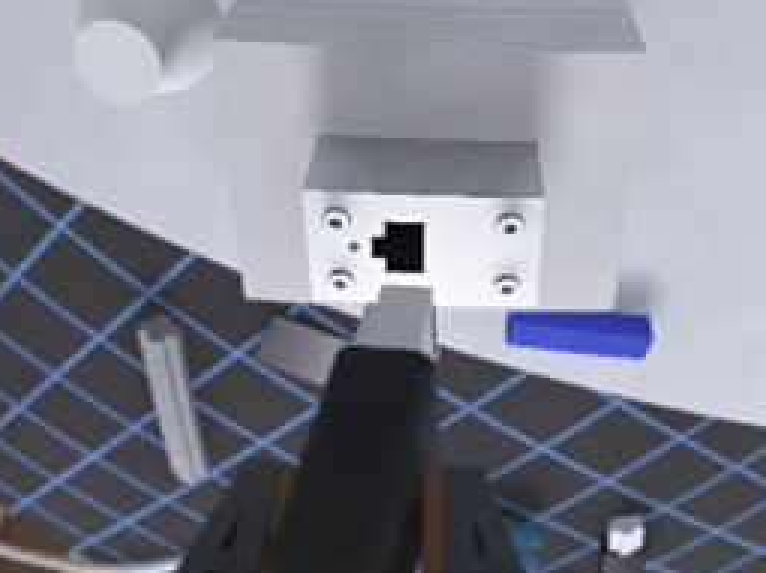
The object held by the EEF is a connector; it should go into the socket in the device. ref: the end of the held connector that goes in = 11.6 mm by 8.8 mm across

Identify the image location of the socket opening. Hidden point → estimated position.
(404, 248)
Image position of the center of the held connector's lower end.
(410, 317)
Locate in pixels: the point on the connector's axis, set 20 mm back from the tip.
(383, 427)
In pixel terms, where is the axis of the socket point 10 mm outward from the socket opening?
(400, 286)
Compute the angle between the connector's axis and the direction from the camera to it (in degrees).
42.3
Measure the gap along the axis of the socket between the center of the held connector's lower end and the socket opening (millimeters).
34
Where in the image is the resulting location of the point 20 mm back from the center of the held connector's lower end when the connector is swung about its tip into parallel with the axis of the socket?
(402, 435)
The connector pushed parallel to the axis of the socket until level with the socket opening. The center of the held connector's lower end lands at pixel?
(422, 170)
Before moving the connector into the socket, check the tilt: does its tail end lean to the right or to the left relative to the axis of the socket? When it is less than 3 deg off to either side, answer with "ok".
Left
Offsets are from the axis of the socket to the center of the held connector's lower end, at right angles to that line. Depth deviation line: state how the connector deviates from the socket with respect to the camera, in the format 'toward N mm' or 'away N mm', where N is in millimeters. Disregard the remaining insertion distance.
toward 17 mm
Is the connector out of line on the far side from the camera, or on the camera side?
On the camera side, 17 mm.
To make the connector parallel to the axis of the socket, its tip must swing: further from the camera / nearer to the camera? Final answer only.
Nearer
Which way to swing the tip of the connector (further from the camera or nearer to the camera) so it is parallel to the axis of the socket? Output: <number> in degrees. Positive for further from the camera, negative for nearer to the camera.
-3.0
